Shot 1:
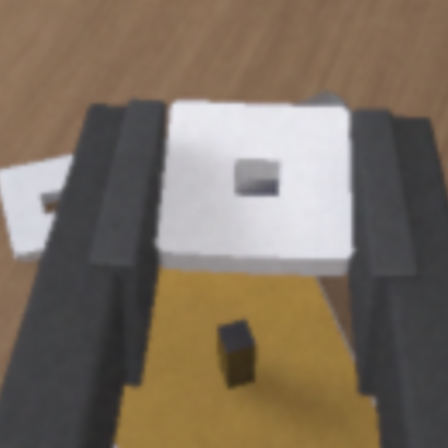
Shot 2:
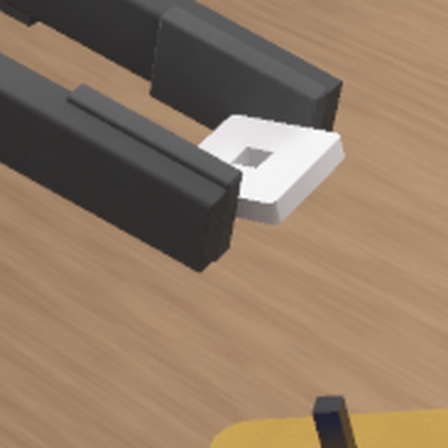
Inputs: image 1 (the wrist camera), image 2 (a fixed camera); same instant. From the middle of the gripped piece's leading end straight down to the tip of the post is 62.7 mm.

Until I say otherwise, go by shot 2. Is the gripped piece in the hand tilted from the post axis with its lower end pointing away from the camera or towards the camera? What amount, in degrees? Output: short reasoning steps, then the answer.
If it were straight, the gripped piece would be seen about 61° from end-on
It's seen about 59° from end-on
Its rear end leans 61 - 59 = 2° towards the camera, so its lower end points away from the camera
Answer: away, 2°
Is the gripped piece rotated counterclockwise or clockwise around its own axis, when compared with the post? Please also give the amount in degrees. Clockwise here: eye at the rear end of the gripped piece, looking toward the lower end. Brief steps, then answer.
Across its lower end, its midline runs from (202, 169) to (313, 191)
Matched to the post, that would run from (193, 182) to (321, 178)
So it's rolled about 21° clockwise
Answer: clockwise, 21°
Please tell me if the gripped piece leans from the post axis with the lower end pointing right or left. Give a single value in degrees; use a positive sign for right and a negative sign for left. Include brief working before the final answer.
Lower end at (257, 180)
10 mm back along its center line: (248, 141)
If it were straight, that would be at (246, 140)
The difference has a component of 1.5 px right
At about 4.79 px/mm, that's 1.5 / 4.79 = 0.3 mm
Its rear end leans asin(0.3 / 10) = 2° that way, so its lower end points left
Answer: -2
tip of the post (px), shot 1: (236, 335)
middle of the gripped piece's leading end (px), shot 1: (256, 196)
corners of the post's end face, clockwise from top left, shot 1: (216, 326), (246, 318), (256, 344), (226, 353)
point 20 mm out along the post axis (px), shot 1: (235, 299)
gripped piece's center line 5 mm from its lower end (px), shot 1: (257, 180)
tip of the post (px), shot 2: (327, 403)
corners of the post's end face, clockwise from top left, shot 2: (316, 396), (343, 394), (338, 411), (311, 413)
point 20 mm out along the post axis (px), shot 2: (308, 333)
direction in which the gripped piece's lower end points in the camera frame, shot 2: [0.06, 0.78, 0.63]
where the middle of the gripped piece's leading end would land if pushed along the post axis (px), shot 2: (320, 412)
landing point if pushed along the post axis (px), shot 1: (253, 335)
